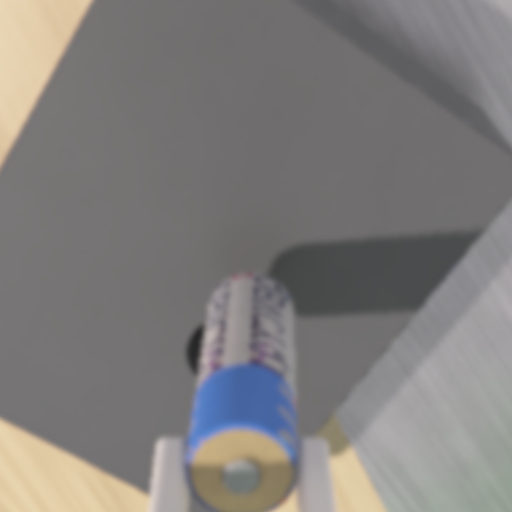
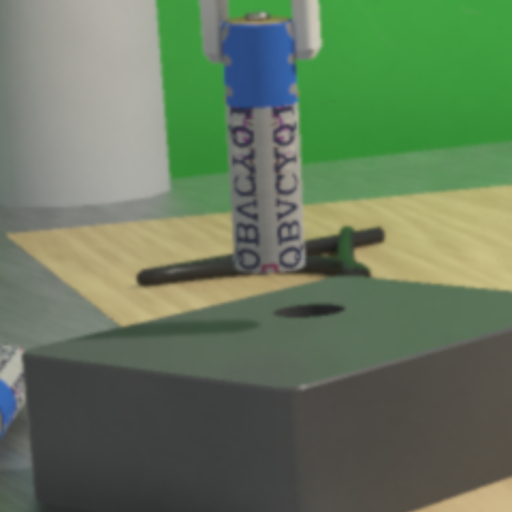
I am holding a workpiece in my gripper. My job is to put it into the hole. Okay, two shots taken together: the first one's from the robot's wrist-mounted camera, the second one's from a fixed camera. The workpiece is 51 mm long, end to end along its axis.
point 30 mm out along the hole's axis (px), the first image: (223, 443)
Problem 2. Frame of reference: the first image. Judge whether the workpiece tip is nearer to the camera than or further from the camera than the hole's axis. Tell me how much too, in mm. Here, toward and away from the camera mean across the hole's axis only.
15 mm nearer
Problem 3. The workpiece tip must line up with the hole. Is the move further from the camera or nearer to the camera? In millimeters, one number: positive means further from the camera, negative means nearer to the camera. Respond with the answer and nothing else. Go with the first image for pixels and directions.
15
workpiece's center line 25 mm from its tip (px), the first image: (246, 380)
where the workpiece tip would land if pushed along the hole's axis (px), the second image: (274, 324)
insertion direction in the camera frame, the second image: [0.04, 0.97, 0.22]
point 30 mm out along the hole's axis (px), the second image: (299, 168)
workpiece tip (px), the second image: (269, 267)
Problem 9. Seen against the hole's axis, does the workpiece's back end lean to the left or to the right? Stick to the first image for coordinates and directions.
left
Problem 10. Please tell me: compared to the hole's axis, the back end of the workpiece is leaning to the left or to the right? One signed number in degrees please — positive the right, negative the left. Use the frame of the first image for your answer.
-2
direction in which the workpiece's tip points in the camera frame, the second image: [0.01, 0.96, 0.26]
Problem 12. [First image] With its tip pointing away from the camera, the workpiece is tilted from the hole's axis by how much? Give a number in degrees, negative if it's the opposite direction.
2
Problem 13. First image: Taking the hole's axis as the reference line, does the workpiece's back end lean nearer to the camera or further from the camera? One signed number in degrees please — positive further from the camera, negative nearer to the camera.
-2
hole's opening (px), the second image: (309, 310)
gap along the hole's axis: 12 mm
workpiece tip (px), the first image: (251, 311)
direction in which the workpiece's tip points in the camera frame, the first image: [0.03, -0.46, 0.89]
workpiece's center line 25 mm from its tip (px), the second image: (263, 145)
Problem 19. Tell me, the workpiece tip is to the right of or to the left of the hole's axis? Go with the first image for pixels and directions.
right
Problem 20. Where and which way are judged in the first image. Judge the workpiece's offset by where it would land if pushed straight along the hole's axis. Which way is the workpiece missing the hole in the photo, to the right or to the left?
It's missing it to the right.
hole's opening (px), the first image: (226, 353)
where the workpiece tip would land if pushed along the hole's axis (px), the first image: (250, 282)
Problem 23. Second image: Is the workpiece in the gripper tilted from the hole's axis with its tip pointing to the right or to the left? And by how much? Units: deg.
1° left
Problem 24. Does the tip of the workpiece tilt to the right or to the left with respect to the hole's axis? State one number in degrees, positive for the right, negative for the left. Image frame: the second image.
-1
